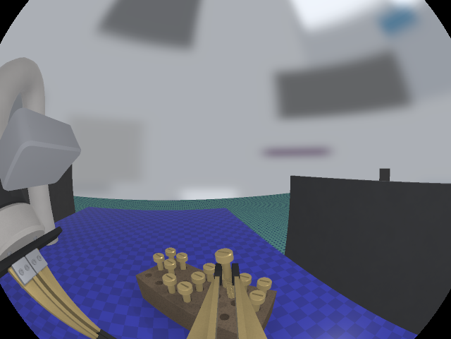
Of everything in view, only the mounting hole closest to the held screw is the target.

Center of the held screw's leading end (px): [231, 295]
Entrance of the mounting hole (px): [235, 302]
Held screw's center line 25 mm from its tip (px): [228, 278]
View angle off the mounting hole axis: 41°
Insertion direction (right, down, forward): [0.00, 1.00, -0.02]
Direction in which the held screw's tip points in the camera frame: [0.14, 0.99, -0.02]
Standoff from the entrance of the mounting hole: 11.7 mm
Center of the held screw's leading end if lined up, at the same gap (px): [235, 295]
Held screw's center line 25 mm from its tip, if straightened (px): [232, 278]
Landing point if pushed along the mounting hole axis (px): [231, 303]
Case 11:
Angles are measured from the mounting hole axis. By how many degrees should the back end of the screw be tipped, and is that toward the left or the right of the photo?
8°, toward the right.
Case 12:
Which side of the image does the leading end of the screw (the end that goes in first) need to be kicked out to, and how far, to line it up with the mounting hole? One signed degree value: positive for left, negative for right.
8°
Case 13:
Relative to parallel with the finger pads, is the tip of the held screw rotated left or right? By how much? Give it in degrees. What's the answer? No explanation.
8° right
